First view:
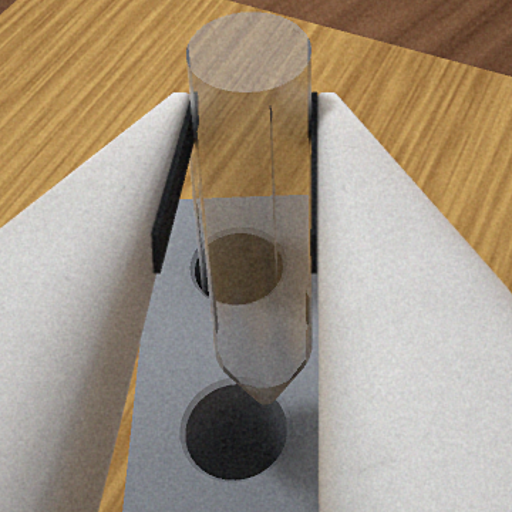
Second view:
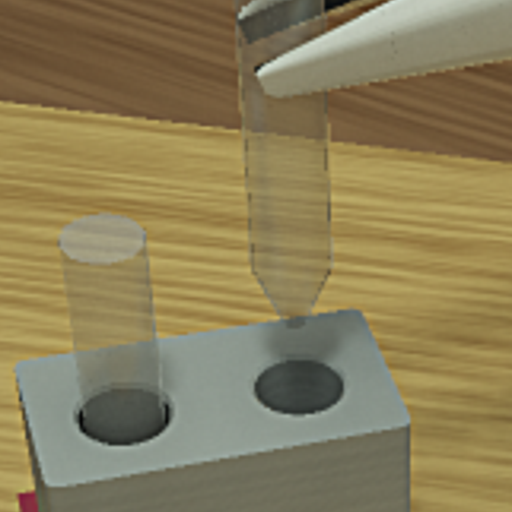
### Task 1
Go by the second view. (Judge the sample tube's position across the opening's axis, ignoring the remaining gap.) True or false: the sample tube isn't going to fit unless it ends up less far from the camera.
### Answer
True
